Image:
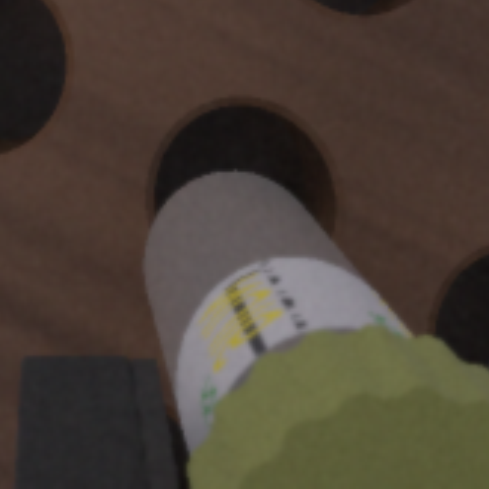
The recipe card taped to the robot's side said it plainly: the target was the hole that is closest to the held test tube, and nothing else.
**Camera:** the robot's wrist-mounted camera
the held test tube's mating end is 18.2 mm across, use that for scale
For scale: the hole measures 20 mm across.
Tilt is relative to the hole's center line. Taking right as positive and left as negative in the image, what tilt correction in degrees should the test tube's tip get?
3°
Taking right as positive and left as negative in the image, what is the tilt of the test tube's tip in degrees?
-3°
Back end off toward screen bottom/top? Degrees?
Toward screen bottom, 5°
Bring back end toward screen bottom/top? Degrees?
Toward screen top, 5°
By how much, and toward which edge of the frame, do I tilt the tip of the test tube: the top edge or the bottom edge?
5° toward the bottom edge
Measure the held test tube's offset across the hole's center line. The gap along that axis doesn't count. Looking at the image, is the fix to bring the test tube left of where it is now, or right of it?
The fix is to bring it right.
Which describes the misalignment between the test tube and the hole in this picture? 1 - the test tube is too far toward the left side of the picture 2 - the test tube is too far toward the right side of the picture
1
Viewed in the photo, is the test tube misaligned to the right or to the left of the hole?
Left
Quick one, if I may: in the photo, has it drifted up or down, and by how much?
Down, 5 mm
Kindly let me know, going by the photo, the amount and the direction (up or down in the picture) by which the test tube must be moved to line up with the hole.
Up, 5 mm
